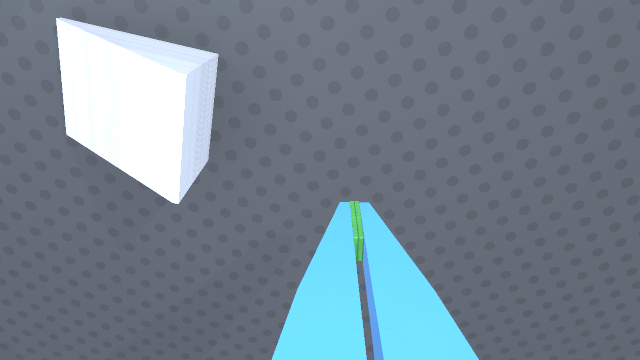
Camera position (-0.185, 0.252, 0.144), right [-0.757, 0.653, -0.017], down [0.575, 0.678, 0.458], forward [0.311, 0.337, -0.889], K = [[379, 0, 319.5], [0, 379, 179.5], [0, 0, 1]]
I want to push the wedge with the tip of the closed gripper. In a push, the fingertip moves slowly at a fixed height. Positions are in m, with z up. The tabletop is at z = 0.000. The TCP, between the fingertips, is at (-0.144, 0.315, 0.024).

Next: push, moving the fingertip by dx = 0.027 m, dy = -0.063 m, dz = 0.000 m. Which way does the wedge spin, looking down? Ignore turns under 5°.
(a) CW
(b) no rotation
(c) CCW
b
